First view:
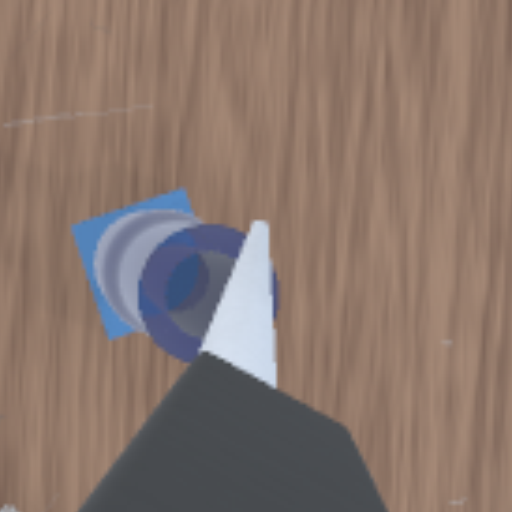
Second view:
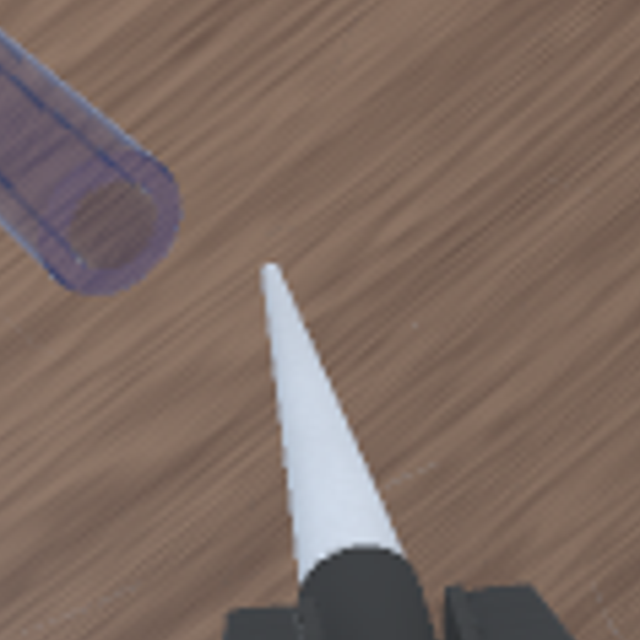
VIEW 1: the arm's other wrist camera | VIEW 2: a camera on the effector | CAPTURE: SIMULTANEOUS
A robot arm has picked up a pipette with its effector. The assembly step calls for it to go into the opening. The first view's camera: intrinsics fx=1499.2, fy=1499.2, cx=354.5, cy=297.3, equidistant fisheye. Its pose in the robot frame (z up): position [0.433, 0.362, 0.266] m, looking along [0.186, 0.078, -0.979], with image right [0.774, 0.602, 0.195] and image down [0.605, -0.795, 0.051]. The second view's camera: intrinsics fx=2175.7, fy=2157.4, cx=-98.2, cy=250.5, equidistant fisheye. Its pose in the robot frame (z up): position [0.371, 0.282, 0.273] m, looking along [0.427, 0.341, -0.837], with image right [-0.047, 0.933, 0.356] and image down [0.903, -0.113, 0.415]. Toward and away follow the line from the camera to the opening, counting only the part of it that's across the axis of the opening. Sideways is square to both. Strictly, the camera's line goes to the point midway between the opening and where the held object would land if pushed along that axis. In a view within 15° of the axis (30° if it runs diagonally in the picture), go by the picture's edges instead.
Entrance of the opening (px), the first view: (209, 295)
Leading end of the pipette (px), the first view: (259, 228)
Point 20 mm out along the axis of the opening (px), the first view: (232, 307)
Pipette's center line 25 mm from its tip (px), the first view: (240, 340)
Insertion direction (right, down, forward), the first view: [-0.19, -0.05, 0.98]
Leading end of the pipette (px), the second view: (270, 271)
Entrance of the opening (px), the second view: (112, 225)
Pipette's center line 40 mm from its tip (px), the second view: (347, 554)
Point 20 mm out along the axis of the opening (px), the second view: (220, 325)
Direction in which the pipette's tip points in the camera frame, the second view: [0.01, -0.48, 0.88]
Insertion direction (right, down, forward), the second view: [-0.36, -0.41, 0.84]
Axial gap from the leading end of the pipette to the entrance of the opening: 15.3 mm
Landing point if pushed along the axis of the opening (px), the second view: (186, 199)
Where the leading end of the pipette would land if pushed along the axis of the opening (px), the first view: (239, 227)
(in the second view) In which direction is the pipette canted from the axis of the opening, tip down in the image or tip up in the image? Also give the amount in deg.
Up, 17°
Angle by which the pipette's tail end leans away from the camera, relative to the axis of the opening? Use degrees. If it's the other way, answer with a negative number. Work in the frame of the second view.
-14
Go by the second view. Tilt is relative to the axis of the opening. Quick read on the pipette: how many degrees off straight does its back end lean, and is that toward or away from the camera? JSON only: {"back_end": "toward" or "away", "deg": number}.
{"back_end": "toward", "deg": 14}
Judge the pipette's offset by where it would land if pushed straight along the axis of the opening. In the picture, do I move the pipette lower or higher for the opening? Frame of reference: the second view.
Move it lower in the picture.
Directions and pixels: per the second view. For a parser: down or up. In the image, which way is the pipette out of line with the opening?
up
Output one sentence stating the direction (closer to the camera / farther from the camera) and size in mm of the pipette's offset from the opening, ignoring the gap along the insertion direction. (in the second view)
The pipette is 4.1 mm farther from the camera.
